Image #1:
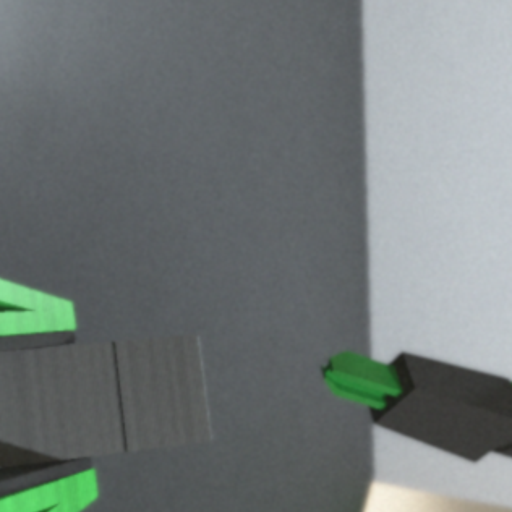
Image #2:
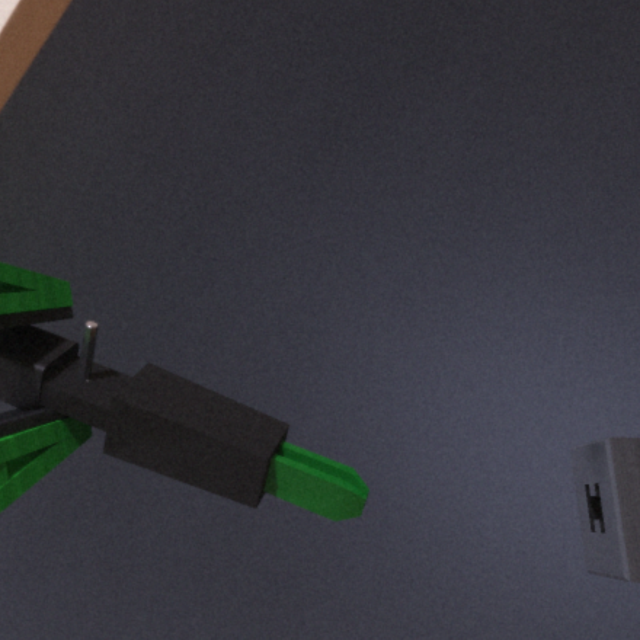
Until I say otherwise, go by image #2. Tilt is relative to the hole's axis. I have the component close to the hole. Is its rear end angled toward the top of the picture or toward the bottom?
Top
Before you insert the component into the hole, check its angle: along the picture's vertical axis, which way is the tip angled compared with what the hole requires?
Down
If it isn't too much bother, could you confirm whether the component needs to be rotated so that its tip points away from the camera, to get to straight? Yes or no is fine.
Yes
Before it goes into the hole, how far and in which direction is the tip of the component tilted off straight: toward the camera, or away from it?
5° toward the camera
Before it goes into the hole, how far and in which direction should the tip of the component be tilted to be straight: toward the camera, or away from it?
5° away from the camera
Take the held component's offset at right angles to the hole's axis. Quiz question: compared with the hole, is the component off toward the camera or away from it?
Away from it
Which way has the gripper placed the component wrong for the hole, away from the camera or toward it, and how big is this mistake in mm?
Away from the camera, 1 mm.
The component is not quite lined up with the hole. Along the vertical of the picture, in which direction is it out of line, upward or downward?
Downward
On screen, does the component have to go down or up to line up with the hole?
Up
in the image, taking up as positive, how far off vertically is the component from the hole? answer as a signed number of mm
-1 mm
